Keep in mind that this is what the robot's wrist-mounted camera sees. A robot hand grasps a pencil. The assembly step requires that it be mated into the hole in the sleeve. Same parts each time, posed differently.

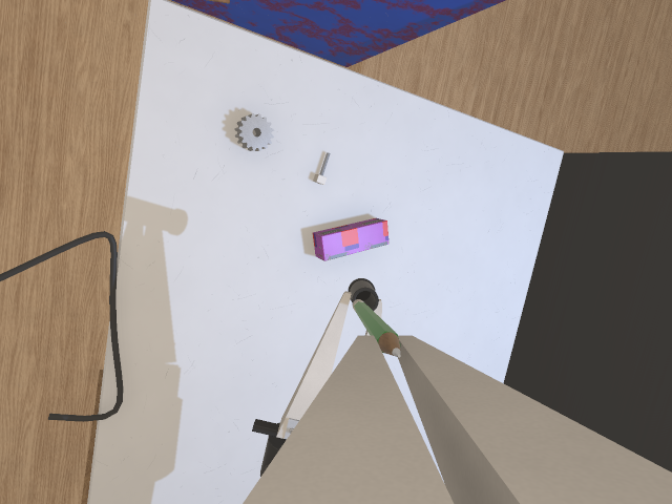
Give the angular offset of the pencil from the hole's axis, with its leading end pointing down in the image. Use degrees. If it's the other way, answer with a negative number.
6

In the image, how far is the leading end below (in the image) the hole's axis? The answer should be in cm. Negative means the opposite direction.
-0.18

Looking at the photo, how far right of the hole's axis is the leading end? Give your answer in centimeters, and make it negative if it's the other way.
-0.63

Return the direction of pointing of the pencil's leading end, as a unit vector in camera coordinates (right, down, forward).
[-0.02, 0.04, 1.00]

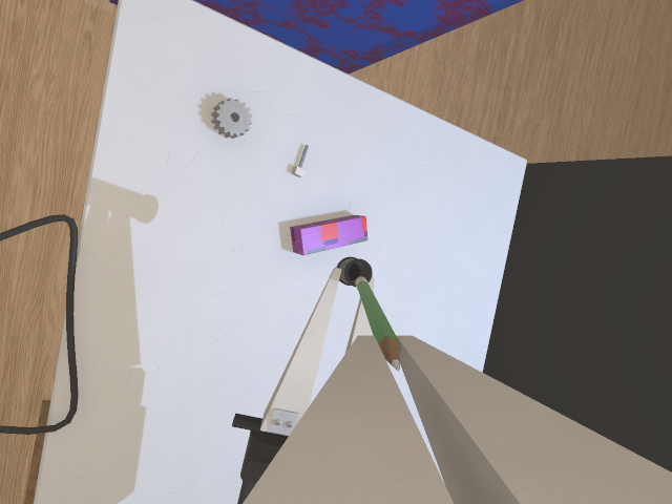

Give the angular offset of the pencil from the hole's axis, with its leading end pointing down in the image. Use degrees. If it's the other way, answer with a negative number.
-5

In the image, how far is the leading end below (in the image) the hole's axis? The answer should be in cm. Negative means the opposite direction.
0.54

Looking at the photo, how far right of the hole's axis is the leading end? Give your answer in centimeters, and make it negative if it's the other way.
-0.02

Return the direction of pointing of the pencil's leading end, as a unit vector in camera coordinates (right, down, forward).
[0.00, -0.08, 1.00]

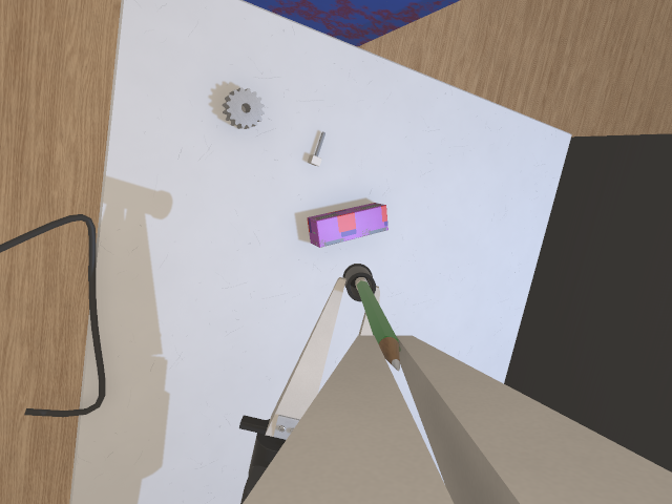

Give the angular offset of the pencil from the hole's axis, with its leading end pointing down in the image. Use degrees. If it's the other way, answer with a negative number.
0

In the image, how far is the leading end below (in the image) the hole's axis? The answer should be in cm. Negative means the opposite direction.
-0.30

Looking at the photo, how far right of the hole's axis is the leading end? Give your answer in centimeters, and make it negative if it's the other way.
-0.02

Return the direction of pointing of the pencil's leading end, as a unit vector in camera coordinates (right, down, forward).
[0.00, -0.07, 1.00]

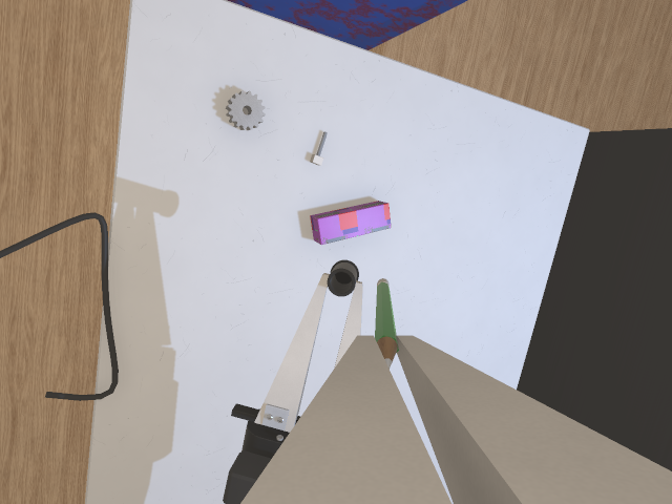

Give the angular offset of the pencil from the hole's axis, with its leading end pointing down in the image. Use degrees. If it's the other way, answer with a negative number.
1

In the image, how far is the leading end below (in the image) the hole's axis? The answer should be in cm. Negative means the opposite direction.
-0.06

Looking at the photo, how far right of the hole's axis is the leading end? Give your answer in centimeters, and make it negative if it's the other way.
2.64

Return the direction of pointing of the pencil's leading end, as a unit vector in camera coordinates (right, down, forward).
[0.11, -0.07, 0.99]
